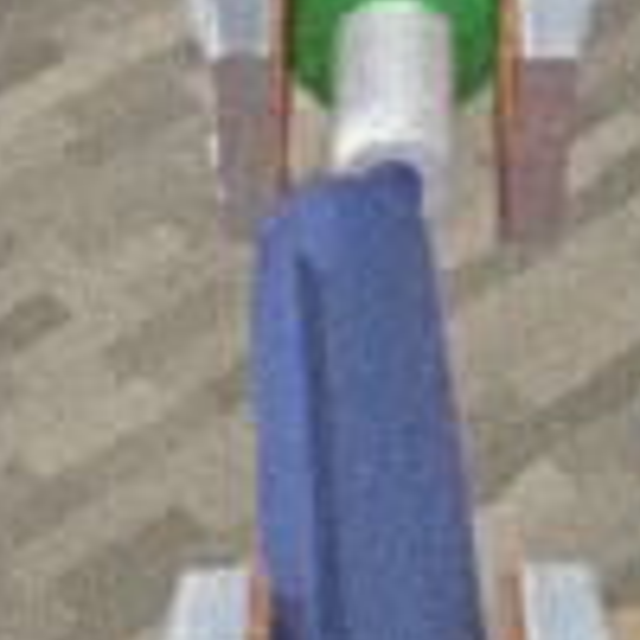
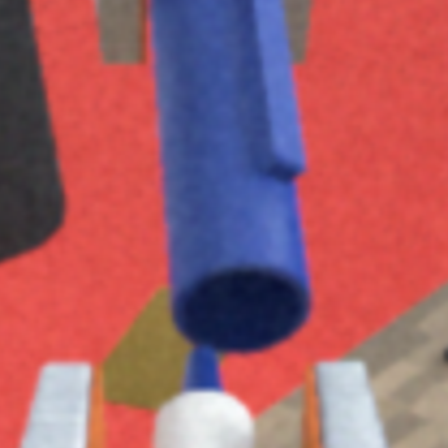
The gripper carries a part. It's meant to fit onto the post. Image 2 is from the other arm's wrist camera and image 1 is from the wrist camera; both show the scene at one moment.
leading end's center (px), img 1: (343, 252)
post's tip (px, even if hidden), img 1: (393, 280)
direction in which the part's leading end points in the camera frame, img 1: [-0.04, -0.73, 0.68]
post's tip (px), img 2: (202, 358)
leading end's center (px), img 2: (242, 312)
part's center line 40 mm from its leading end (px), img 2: (210, 18)
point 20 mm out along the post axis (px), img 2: (201, 232)
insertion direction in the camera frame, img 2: [-0.01, 0.70, -0.72]
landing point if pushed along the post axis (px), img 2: (242, 321)
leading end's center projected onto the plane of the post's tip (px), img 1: (343, 238)
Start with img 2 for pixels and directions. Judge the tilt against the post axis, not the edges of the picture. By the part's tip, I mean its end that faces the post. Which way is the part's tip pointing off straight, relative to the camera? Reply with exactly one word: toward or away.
away
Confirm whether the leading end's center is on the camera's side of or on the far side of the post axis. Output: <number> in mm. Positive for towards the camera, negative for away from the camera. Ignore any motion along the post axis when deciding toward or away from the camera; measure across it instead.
4
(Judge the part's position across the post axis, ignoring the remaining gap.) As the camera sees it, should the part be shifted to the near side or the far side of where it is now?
the far side
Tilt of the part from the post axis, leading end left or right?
right
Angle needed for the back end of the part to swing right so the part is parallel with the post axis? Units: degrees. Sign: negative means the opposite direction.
3
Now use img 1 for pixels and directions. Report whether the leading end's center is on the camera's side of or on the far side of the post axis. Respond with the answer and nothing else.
camera's side
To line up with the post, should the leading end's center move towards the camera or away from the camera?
away
